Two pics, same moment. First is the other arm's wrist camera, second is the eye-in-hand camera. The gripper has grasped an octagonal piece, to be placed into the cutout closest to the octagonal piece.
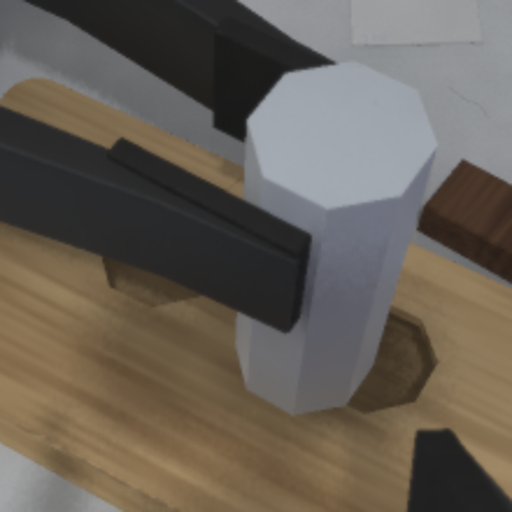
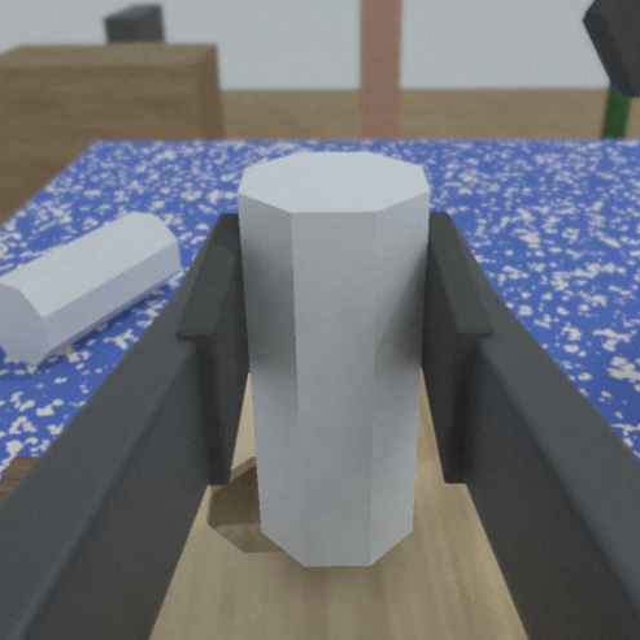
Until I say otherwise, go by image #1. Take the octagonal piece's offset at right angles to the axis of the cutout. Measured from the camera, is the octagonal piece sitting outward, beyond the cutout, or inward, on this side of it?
Inward

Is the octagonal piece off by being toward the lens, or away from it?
Toward the lens, 8.5 mm.

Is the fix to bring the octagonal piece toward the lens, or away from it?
Away from the lens, 8.5 mm.

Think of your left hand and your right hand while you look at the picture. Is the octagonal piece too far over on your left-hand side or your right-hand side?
It's too far over on the left-hand side.

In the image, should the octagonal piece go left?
No
